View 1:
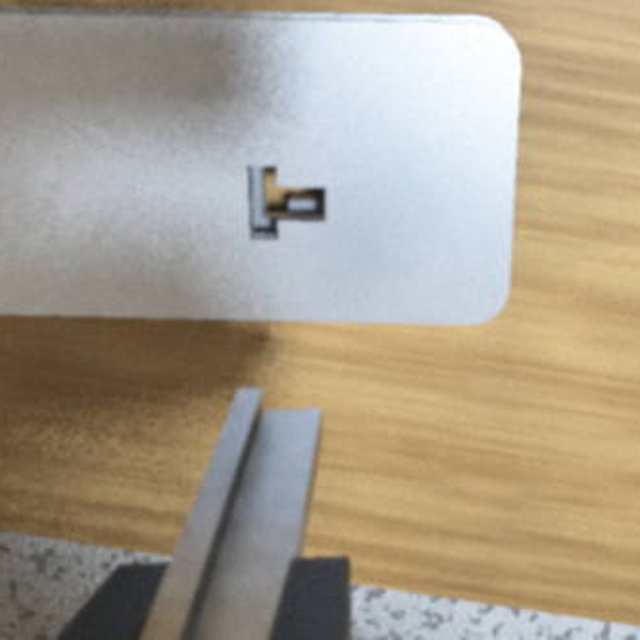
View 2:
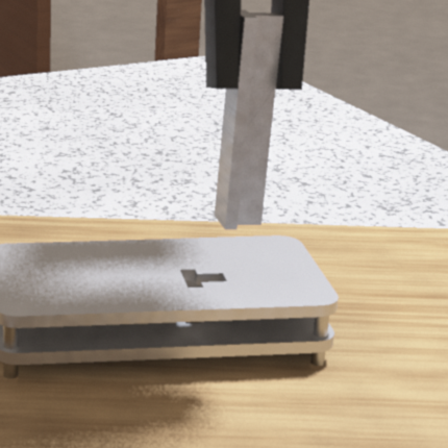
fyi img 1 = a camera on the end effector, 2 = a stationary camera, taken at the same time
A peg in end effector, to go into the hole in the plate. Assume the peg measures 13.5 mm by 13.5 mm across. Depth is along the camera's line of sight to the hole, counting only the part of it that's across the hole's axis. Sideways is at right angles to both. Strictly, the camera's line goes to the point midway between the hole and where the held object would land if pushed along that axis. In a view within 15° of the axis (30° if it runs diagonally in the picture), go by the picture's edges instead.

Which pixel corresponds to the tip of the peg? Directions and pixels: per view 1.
[281, 424]

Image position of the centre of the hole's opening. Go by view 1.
[287, 204]

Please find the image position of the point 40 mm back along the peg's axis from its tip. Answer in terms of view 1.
[241, 577]

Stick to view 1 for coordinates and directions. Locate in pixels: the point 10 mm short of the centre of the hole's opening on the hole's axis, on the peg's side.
[278, 219]

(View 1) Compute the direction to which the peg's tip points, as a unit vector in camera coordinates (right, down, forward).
[-0.02, -0.21, 0.98]

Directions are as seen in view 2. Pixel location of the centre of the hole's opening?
[204, 277]

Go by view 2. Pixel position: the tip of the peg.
[239, 222]

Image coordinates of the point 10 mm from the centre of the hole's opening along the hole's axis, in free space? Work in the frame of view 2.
[206, 252]

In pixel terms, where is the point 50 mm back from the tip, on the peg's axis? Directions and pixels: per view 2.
[253, 73]

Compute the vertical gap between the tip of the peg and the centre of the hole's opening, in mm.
34 mm

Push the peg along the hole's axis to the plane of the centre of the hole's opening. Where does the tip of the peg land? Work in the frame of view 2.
[232, 313]

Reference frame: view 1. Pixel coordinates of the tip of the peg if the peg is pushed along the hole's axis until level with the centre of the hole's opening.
[308, 337]

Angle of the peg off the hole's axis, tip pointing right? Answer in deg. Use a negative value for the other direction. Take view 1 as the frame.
-1

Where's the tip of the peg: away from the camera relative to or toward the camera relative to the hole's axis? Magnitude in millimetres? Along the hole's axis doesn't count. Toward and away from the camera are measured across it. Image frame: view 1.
Away, 25 mm

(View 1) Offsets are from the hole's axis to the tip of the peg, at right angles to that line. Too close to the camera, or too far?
Too far.

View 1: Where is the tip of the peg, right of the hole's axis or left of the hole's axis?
Right

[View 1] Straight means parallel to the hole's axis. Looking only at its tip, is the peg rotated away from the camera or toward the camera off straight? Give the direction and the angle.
Away from the camera, 4°

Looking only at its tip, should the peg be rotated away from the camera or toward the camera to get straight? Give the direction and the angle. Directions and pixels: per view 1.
Toward the camera, 4°

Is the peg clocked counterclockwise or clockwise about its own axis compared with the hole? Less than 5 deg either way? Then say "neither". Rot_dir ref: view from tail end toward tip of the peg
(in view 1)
neither

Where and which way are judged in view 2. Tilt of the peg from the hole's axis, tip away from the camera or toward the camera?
Toward

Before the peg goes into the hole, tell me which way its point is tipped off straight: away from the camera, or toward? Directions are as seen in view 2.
Toward
